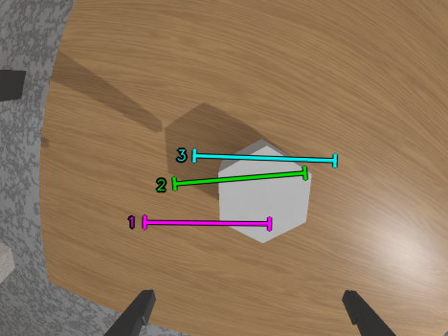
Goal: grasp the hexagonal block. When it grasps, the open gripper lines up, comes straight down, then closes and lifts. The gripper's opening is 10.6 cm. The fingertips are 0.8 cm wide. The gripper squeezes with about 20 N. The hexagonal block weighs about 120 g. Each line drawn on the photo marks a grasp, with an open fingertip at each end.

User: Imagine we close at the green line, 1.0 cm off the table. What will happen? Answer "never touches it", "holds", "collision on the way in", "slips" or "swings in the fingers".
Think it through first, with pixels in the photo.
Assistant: Open fingertips: (174, 183) and (305, 173)
Way in: clear.
The fingers overlap it by 2.7 cm from their tips.
Width at the pads: 6.3 cm
Once gripped, the pads press on it head-on.
Weight: about 120 g
Center of mass: (262, 189), 0.9 cm horizontally from the middle of where it's gripped
The pads can hold that.
Answer: holds
